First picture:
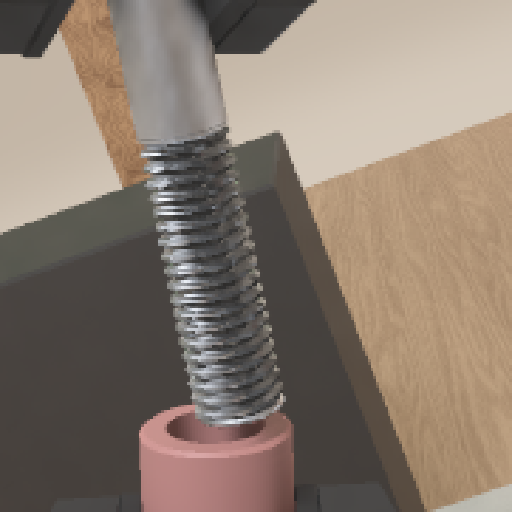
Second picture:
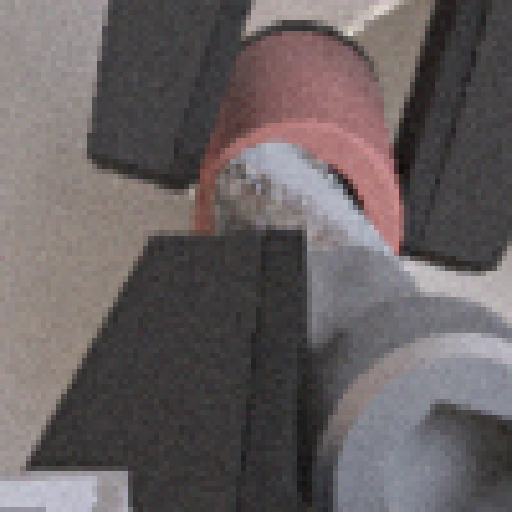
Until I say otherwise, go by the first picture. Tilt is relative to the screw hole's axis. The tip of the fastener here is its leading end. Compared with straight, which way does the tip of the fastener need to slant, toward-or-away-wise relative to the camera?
Toward the camera
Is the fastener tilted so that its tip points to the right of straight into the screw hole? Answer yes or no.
yes
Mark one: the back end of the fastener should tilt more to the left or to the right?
right
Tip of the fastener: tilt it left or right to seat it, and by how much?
Left by 9°
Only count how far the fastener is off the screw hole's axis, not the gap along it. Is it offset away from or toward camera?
Toward
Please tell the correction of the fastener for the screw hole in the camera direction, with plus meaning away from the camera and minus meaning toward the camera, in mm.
+2 mm
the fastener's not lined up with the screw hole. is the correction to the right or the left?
to the left
